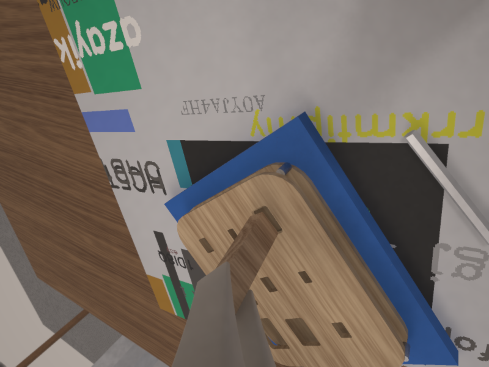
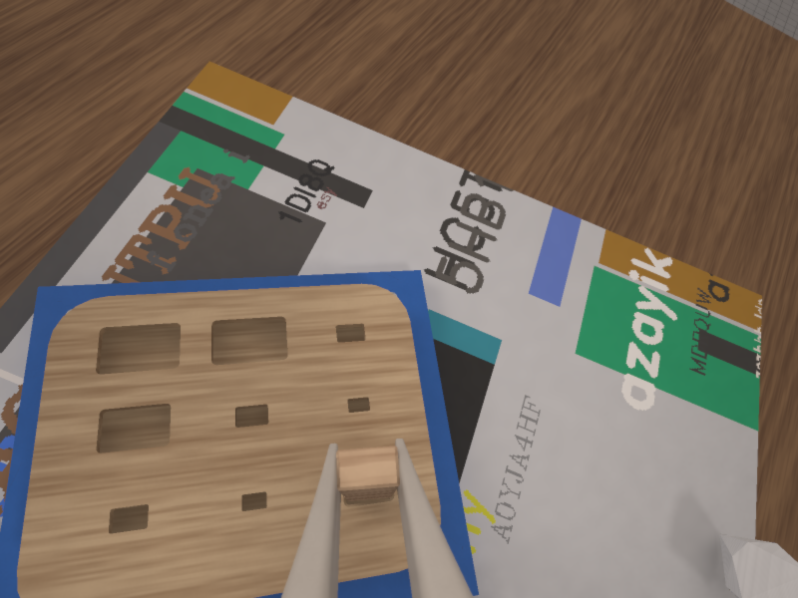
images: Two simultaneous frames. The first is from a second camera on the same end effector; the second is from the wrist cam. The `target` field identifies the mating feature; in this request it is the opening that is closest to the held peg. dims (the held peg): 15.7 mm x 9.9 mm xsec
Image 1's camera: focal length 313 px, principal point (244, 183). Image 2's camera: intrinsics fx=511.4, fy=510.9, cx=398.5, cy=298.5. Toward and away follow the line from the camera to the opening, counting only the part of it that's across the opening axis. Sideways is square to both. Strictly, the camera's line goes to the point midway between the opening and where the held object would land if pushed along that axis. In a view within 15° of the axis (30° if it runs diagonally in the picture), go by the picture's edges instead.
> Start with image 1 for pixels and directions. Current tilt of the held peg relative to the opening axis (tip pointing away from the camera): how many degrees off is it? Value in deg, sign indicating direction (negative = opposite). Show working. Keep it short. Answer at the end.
If it were straight, the held peg would be seen about 45° from end-on
It's seen about 48° from end-on
Its tail end leans 48 - 45 = 3° away from the camera, so its tip points toward the camera
Answer: -3

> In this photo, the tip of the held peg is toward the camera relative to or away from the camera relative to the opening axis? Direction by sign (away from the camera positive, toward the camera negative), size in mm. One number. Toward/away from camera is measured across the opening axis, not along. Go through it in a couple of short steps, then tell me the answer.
Tip at (264, 224), opening at (266, 221)
Gap along the axis ≈ 2.5 mm
Pushed straight in, it lands at (266, 221)
Its miss has a component of 0.1 px away from the camera
Scale that way ≈ 1.28 px/mm
Offset = 0.1 / 1.28 = 0.1 mm
Answer: 0.1

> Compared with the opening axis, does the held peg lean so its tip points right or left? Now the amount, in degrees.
left, 7°

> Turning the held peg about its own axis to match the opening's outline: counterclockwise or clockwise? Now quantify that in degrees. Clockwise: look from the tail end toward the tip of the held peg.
counterclockwise, 4°
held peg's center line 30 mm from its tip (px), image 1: (240, 264)
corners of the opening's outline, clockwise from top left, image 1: (252, 212), (265, 206), (282, 231), (268, 235)
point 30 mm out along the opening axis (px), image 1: (238, 254)
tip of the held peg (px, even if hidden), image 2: (368, 484)
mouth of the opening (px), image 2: (367, 485)
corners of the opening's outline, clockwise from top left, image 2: (343, 473), (388, 467), (392, 498), (346, 505)
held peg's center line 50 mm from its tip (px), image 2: (368, 470)
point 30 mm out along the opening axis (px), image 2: (380, 476)
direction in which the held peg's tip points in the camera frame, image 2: [-0.05, 0.41, 0.91]
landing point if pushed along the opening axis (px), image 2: (367, 485)

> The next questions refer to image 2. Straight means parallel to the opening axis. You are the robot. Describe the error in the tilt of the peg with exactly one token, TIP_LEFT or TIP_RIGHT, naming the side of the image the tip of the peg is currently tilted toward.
TIP_RIGHT

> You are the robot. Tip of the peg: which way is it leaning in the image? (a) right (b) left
a
